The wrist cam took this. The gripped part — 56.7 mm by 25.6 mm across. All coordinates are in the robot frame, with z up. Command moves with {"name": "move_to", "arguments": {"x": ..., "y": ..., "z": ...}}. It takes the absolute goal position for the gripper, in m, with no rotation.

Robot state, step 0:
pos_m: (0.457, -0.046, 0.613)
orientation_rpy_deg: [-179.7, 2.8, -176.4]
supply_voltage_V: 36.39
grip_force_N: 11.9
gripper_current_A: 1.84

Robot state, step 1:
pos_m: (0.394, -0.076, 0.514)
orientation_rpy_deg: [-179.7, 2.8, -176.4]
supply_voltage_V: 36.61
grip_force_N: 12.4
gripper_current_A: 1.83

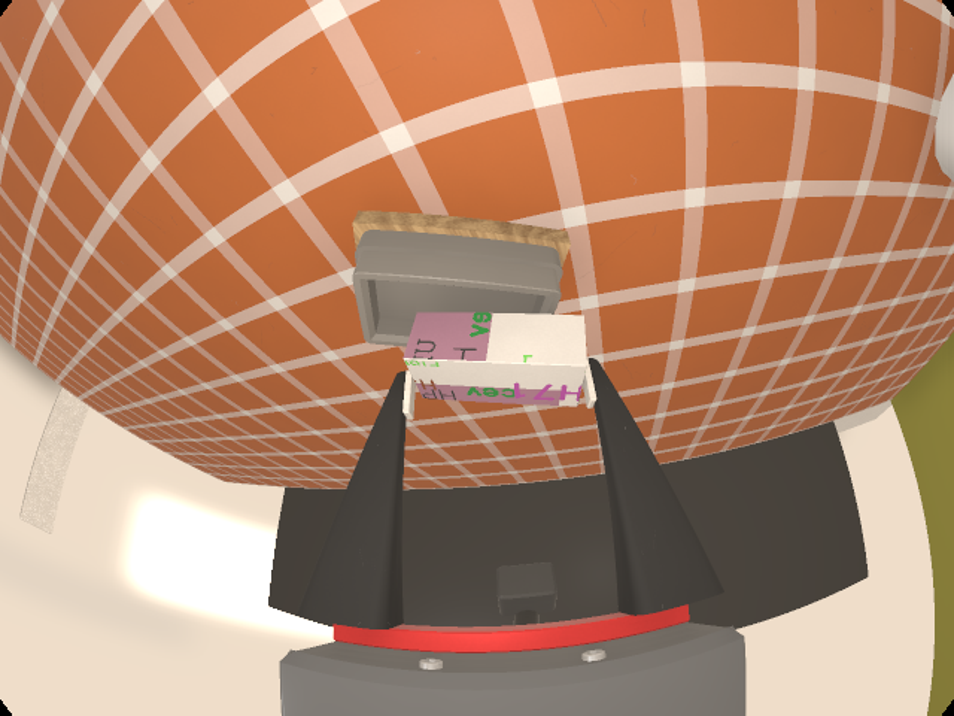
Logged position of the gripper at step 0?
(0.457, -0.046, 0.613)

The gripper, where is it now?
(0.394, -0.076, 0.514)

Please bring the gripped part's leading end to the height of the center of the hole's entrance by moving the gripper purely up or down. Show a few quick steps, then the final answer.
Now at (0.394, -0.076, 0.514)
Move by (0.000, 0.000, -0.004)
x: 0.394 + 0.000 = 0.394
y: -0.076 + 0.000 = -0.076
z: 0.514 - 0.004 = 0.510
Final answer: {"name": "move_to", "arguments": {"x": 0.394, "y": -0.076, "z": 0.510}}

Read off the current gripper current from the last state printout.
1.83 A
